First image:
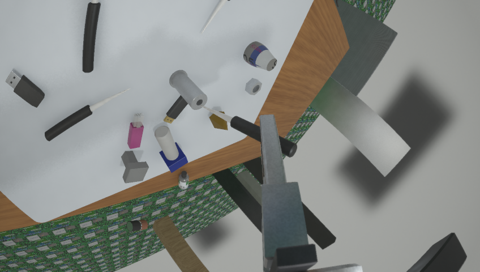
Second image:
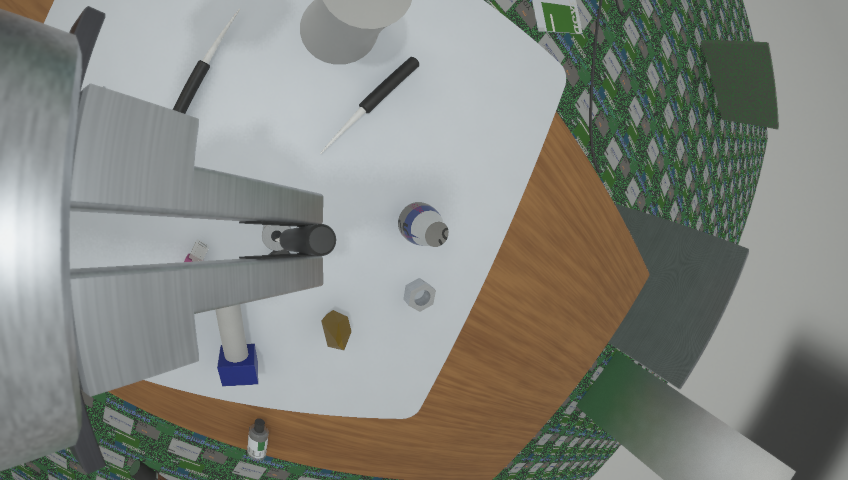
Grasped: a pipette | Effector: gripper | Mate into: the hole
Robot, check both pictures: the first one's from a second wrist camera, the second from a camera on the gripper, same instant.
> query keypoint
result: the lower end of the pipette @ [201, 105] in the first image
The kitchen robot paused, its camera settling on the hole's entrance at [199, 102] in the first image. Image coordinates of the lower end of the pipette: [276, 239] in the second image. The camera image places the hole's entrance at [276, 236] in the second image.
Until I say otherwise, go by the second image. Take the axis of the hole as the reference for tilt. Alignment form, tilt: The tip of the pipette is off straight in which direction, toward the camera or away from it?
The tip is off straight by 17° away from the camera.
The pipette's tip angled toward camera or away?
away
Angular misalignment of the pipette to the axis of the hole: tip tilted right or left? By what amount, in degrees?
Left, 8 deg
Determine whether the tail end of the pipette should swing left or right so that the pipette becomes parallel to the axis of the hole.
Left
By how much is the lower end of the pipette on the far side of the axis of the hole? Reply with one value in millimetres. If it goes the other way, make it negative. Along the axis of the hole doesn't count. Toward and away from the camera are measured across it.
+1.4
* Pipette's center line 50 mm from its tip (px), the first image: [236, 122]
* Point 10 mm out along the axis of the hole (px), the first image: [204, 108]
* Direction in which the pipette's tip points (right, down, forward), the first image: [-0.73, -0.39, 0.55]
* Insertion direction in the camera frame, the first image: [-0.63, -0.67, 0.39]
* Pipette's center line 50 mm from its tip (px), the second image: [290, 239]
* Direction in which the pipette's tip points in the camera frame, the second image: [-0.55, 0.00, 0.83]
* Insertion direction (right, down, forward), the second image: [-0.41, -0.30, 0.86]
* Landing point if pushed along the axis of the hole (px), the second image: [276, 238]
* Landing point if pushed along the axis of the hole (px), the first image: [199, 103]
